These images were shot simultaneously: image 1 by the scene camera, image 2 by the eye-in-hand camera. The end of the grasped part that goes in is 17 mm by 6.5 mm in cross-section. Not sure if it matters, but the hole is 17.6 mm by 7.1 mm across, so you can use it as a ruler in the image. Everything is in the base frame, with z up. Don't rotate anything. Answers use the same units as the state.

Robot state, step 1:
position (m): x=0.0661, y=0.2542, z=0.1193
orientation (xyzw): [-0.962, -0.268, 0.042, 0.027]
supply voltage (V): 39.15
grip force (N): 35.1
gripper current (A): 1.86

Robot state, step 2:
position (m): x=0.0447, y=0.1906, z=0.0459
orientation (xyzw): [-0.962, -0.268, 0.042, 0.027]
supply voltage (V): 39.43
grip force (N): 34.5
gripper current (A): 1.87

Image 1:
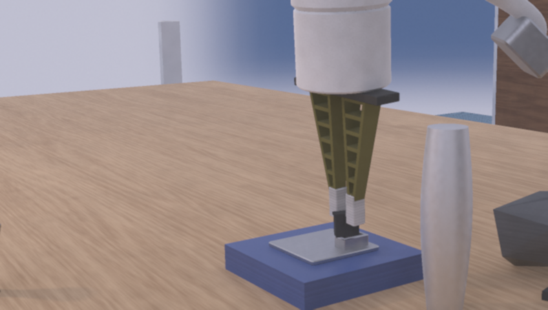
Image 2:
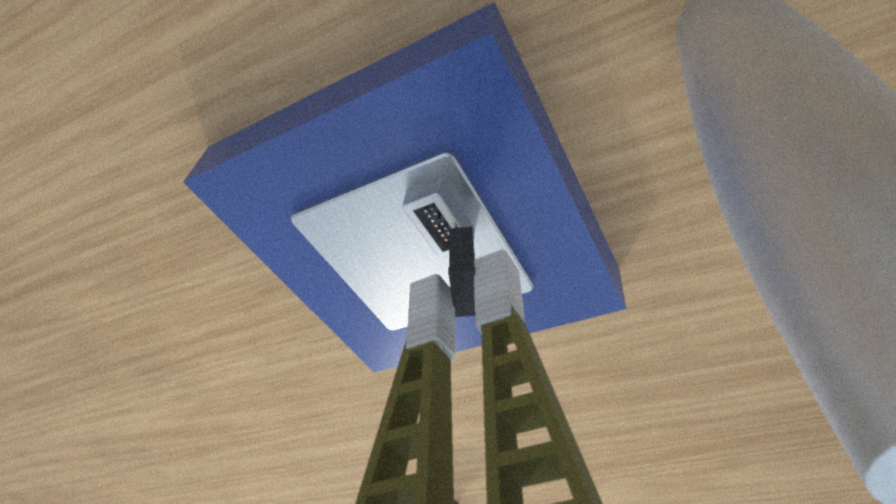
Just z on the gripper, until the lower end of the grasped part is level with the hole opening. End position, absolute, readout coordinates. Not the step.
x=0.0447, y=0.1906, z=0.0434

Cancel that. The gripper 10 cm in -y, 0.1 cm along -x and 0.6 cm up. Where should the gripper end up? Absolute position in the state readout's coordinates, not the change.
x=0.0437, y=0.0906, z=0.0519

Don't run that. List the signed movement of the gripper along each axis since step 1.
x=-0.0214, y=-0.0636, z=-0.0734
